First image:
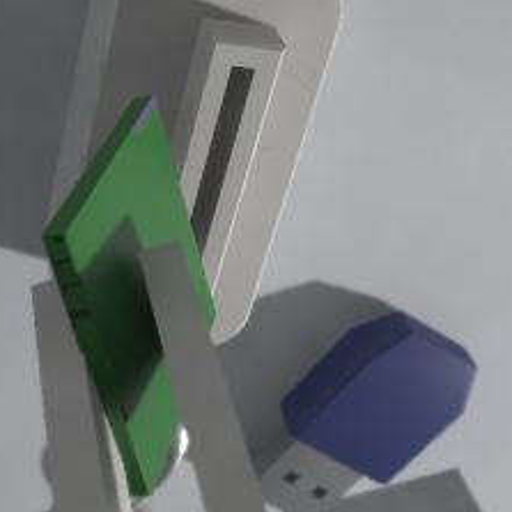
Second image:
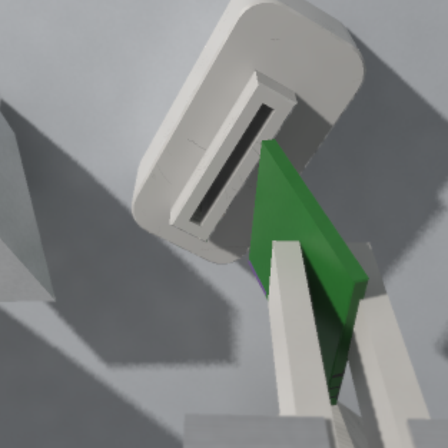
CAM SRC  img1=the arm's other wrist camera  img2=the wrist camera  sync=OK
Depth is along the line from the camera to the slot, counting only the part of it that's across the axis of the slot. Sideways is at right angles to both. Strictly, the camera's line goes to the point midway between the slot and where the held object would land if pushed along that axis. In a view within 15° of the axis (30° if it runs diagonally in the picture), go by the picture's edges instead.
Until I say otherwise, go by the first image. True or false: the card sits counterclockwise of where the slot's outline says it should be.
True.

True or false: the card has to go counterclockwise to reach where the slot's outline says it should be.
False.

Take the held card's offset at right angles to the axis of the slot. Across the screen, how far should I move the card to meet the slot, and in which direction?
4.6 mm to the right

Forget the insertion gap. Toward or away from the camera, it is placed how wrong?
Too much toward the camera

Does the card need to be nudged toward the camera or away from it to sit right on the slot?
Away from it

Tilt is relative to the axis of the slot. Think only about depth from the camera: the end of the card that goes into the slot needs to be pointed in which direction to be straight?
Toward the camera

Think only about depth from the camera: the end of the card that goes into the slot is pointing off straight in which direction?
Away from the camera

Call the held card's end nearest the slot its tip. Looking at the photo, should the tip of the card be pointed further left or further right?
It should be pointed further left.

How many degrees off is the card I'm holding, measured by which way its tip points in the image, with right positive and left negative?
17°

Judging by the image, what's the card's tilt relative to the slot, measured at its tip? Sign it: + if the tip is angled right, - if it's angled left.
17°
